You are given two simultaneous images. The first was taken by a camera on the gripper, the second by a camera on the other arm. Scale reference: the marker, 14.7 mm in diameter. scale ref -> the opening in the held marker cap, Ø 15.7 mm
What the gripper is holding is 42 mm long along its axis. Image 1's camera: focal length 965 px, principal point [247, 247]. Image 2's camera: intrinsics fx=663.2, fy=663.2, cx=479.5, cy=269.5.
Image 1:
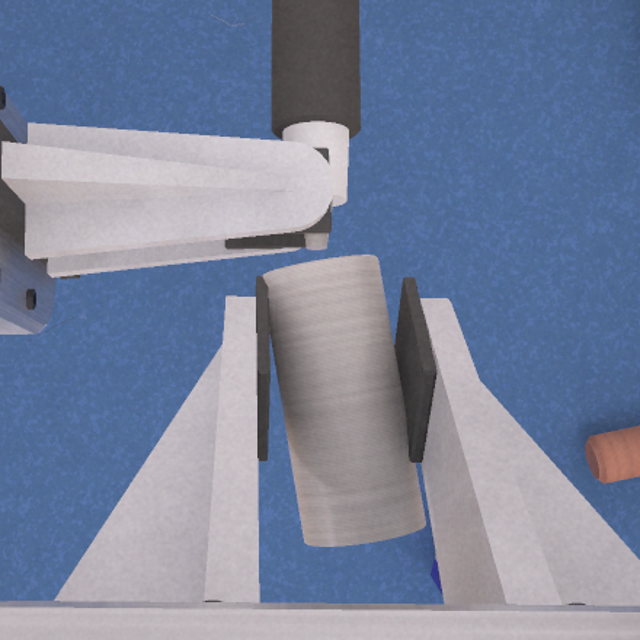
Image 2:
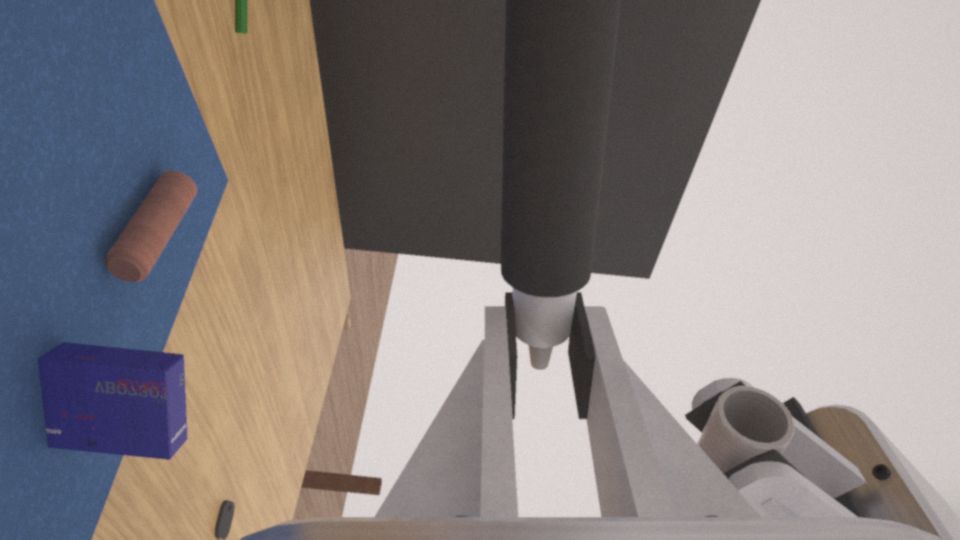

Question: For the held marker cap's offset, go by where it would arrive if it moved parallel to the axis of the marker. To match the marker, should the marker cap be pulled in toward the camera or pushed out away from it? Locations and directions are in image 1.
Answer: Pushed out

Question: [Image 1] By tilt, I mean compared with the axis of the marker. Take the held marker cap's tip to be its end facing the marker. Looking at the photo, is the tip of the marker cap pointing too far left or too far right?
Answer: It's pointing too far left.

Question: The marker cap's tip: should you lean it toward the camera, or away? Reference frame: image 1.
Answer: away

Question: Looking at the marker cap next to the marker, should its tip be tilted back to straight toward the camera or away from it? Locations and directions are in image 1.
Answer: Its tip should be tilted back away from the camera.
